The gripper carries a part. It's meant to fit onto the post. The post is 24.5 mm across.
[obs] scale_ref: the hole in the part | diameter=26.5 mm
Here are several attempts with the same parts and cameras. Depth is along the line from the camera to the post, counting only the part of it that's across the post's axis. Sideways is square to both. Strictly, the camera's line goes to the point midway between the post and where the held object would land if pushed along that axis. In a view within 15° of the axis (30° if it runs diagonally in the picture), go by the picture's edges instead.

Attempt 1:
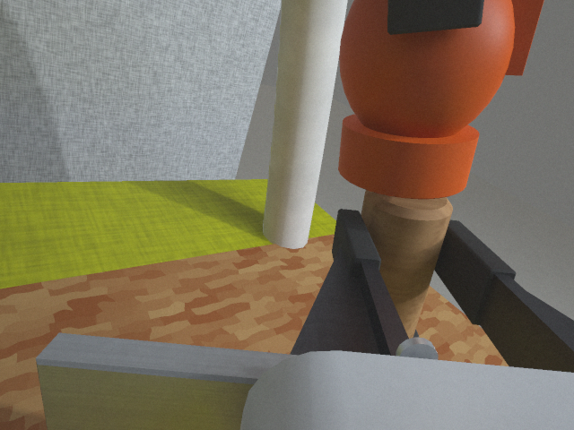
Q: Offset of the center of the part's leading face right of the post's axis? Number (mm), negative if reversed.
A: -3.7
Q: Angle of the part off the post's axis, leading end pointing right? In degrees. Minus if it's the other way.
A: +3
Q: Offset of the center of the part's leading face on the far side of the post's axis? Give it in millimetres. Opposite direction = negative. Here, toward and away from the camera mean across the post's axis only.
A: -2.1
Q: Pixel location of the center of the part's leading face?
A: (399, 173)

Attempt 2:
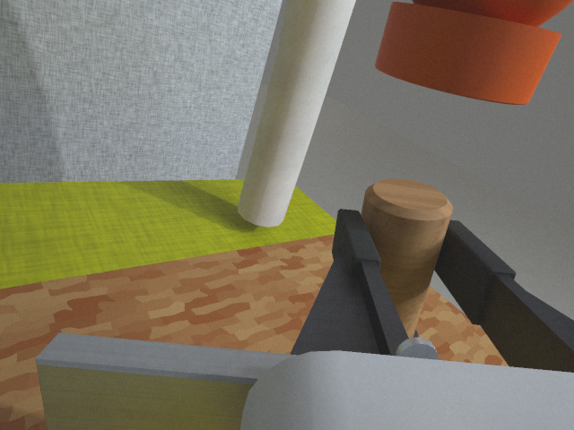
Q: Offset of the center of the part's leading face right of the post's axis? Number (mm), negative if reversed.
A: +2.4
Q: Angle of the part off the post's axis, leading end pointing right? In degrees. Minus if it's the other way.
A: -6
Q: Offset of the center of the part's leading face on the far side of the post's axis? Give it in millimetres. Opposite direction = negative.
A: -7.1
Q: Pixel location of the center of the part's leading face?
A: (447, 82)

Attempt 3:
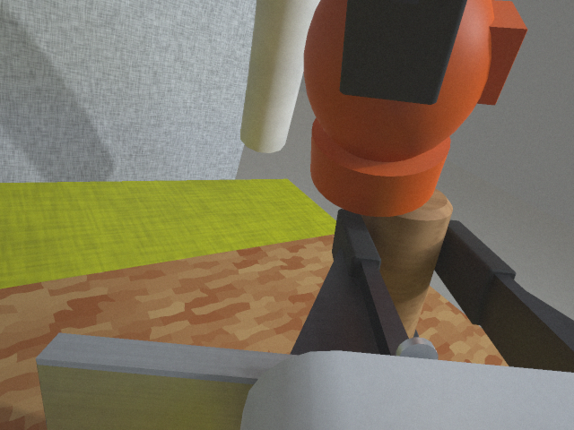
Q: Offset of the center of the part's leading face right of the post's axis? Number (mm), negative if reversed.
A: -11.2
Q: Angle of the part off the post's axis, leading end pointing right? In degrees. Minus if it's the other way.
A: -1
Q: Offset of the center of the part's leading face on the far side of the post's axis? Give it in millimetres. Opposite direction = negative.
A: -3.9
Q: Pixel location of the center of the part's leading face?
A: (371, 172)

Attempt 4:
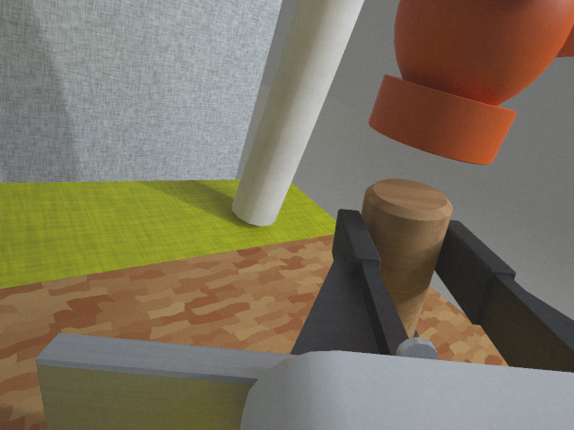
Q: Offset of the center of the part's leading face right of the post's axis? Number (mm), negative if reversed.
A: +1.4
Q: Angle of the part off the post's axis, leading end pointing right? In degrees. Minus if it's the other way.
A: -8
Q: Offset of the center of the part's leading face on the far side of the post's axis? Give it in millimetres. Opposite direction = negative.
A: +3.7
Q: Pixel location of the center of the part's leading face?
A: (427, 141)

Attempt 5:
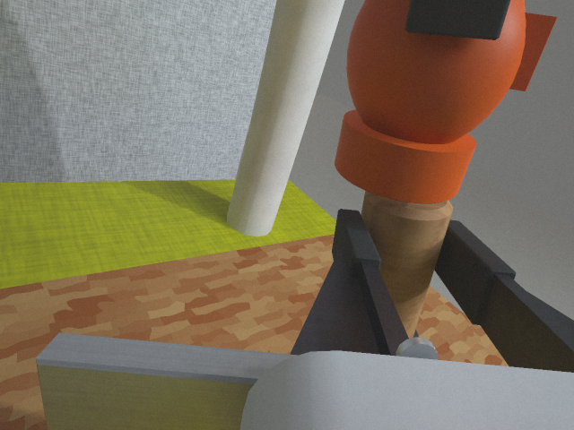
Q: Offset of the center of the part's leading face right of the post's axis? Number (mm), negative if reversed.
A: -5.1
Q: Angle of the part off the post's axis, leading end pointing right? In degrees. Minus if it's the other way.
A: -4
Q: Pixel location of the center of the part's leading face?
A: (394, 173)

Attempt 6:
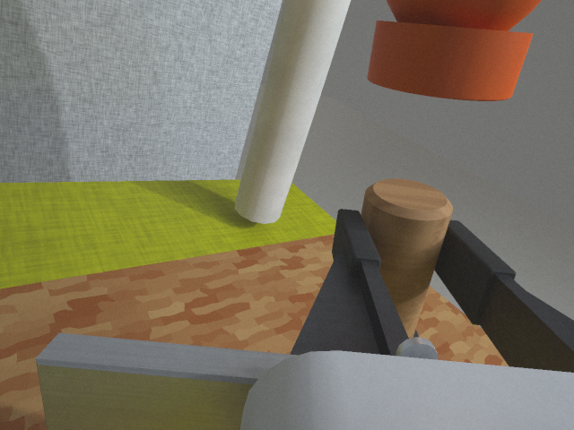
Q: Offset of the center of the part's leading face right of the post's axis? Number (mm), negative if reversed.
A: 0.0
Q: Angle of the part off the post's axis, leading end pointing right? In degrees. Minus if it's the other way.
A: 0
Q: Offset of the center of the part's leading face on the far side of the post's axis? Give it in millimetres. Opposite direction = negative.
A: 0.0
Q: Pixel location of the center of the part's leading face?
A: (435, 86)
